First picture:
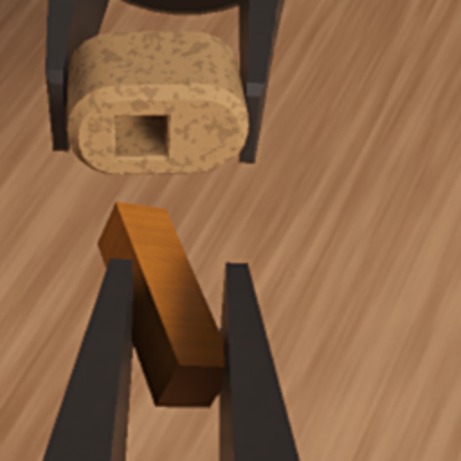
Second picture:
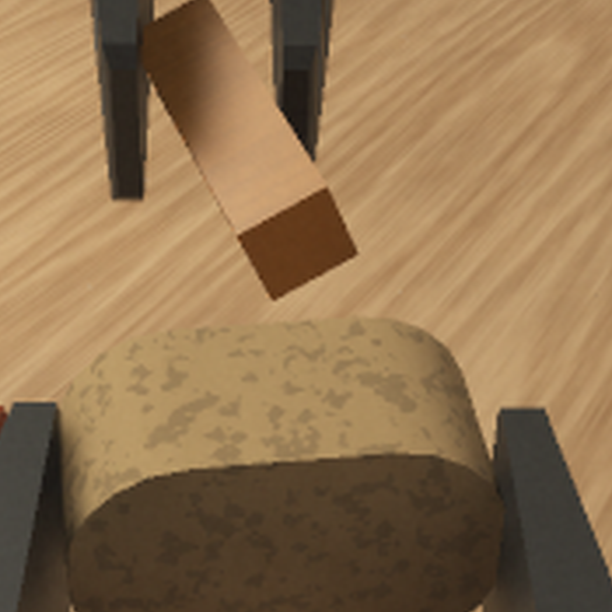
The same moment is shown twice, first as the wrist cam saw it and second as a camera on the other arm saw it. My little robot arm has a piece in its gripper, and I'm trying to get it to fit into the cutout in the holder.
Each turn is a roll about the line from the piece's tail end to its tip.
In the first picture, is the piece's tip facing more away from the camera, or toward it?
Away

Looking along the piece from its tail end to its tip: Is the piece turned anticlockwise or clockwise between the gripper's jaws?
Clockwise
